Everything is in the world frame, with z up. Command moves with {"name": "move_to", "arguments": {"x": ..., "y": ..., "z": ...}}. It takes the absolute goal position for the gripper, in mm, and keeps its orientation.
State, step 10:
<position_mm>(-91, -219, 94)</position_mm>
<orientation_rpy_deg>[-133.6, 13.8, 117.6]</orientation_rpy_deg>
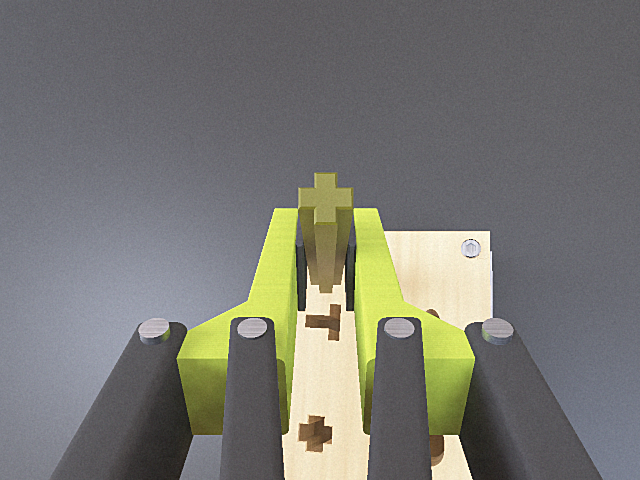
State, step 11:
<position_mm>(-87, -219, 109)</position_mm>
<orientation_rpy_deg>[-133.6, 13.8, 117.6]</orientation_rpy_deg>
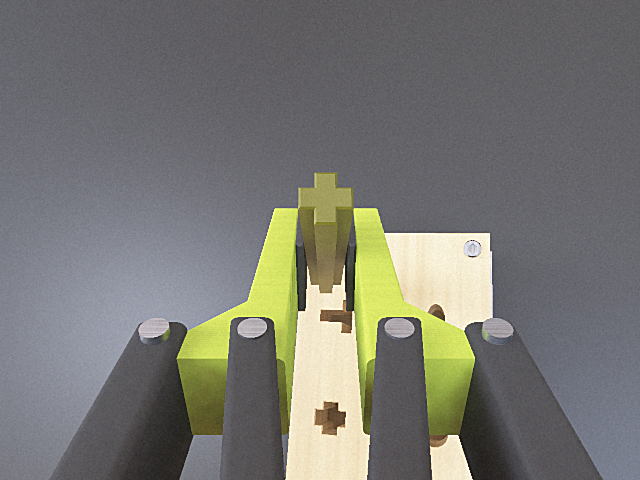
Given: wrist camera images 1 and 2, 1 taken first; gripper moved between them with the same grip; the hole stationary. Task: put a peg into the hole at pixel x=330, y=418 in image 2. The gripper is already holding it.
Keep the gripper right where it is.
{"name": "move_to", "arguments": {"x": -87, "y": -219, "z": 109}}

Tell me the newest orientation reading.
[-133.6, 13.8, 117.6]

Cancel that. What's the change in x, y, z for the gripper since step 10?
(4, 0, 15)
